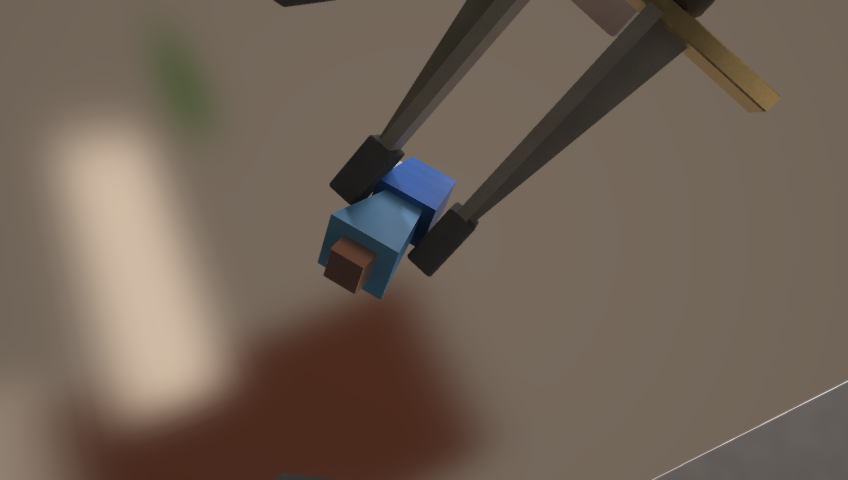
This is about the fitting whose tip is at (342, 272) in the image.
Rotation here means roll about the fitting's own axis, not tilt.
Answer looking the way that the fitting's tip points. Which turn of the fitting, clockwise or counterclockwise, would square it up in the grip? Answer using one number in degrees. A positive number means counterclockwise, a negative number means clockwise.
+15.2

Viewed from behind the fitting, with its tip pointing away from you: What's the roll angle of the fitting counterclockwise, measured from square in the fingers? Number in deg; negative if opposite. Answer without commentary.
-15.2

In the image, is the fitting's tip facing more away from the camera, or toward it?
Toward

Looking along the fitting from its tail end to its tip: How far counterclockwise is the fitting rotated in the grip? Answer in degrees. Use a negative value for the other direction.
-15.2
